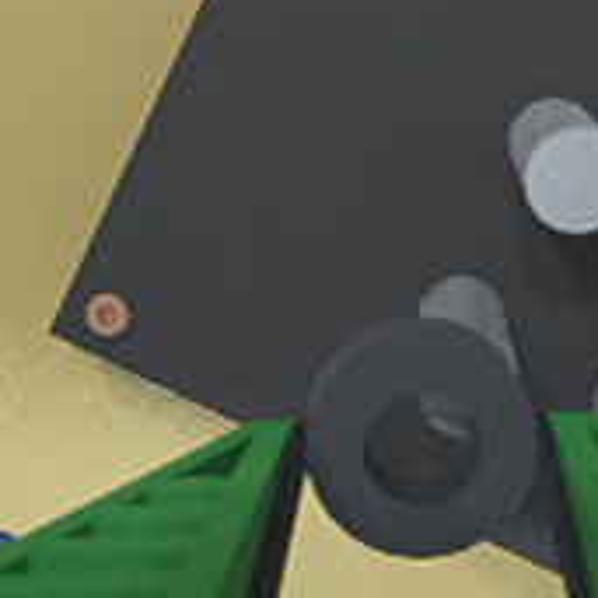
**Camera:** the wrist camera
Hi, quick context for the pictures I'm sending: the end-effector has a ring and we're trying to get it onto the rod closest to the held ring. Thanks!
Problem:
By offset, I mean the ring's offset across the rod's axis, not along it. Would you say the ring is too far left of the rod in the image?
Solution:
Yes

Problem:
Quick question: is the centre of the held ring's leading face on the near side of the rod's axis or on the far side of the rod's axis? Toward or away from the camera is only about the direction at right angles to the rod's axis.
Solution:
Far side

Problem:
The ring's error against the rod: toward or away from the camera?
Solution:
Away
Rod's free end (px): (468, 389)
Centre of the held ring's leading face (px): (418, 423)
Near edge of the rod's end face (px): (466, 339)
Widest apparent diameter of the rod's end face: 103 px
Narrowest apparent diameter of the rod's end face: 98 px
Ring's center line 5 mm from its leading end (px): (421, 440)
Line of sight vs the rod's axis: 16.7°
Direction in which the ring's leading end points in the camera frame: [-0.03, -0.19, 0.98]
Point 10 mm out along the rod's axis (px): (471, 421)
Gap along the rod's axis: 6 mm
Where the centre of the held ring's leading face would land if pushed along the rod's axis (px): (418, 405)
